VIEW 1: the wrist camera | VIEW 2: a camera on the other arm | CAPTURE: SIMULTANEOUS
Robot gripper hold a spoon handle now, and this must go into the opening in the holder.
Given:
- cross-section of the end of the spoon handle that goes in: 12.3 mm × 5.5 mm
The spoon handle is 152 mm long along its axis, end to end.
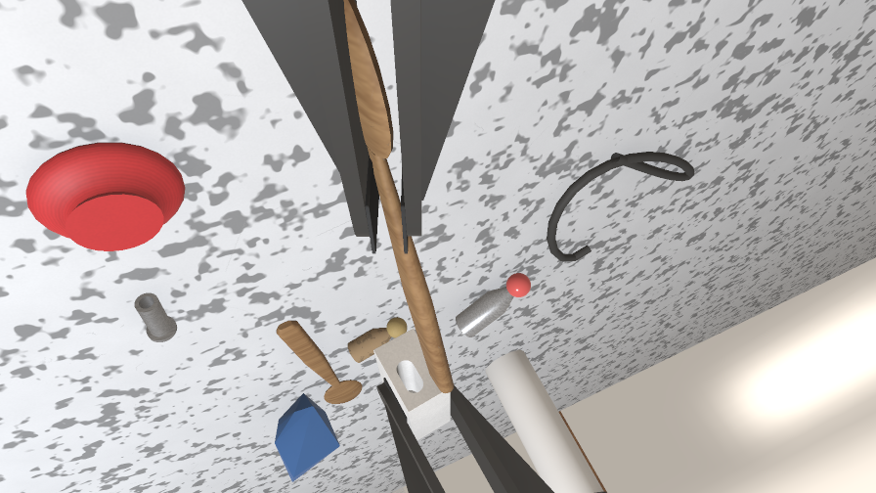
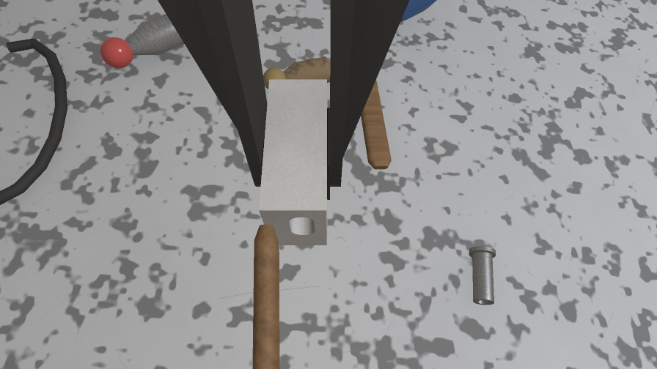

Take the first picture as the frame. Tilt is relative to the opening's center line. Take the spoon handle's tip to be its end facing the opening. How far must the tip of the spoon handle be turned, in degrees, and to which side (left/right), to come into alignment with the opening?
6 degrees, left
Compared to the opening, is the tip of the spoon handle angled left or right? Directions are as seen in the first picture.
Right.
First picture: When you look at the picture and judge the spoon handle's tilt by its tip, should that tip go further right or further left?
The tip should go further left.
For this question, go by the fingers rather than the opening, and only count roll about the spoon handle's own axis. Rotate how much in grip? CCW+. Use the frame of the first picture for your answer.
-29°
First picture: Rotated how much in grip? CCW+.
+29°
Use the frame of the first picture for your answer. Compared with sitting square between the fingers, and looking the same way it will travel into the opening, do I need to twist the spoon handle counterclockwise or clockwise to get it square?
clockwise
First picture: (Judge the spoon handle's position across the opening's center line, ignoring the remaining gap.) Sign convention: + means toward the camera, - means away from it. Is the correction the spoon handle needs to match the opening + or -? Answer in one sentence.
The correction is -.
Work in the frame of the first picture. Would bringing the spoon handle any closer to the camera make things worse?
Yes
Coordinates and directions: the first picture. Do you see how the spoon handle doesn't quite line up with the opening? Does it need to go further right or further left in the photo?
It needs to go further left.
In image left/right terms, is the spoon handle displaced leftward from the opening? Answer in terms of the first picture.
No
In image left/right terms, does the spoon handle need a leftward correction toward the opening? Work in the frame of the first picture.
Yes
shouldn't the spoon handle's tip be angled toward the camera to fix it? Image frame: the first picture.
no
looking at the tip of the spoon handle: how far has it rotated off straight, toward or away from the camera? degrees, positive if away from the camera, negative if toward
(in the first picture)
-9°
